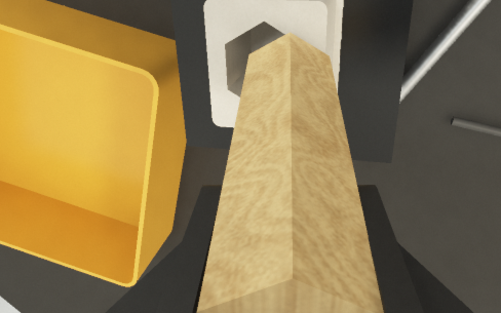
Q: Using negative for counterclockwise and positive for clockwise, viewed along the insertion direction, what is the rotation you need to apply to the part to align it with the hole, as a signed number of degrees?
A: -2°
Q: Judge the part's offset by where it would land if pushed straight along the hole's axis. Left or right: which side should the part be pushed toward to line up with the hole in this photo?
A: left
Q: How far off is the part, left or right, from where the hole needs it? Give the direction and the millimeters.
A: 6.9 mm right
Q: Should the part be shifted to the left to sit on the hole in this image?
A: Yes
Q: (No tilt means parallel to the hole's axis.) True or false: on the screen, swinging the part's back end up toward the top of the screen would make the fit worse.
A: False
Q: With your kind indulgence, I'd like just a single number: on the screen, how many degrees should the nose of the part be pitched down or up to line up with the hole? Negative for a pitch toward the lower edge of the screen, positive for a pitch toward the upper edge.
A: -7°
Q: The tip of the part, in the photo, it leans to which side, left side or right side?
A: left
